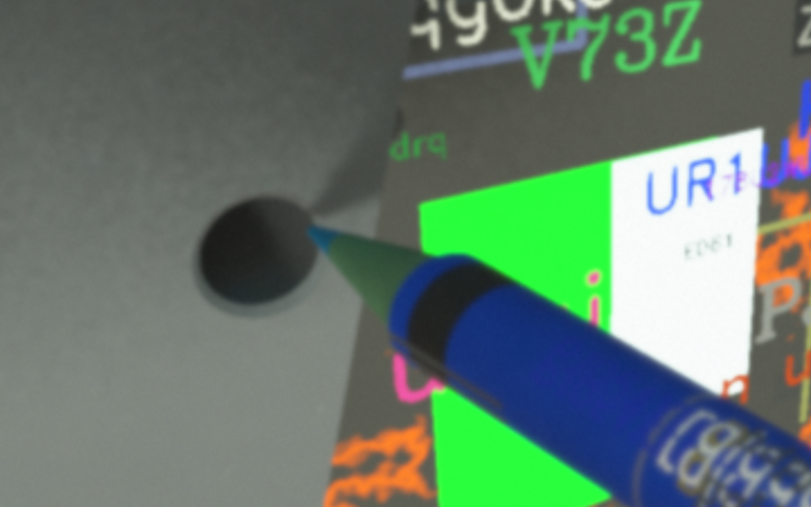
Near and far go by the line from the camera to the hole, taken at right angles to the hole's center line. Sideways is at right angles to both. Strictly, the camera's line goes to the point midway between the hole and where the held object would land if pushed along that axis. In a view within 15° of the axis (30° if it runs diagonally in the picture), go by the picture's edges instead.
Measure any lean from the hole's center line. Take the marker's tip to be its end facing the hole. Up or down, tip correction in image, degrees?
Up 7°
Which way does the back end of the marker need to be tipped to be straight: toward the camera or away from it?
The back end needs to be tipped toward the camera.
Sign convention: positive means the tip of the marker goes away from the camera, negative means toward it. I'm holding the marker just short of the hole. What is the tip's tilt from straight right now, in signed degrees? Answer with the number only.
-2
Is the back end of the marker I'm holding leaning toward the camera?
No.
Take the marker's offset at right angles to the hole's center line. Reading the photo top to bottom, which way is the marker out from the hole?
Toward the top
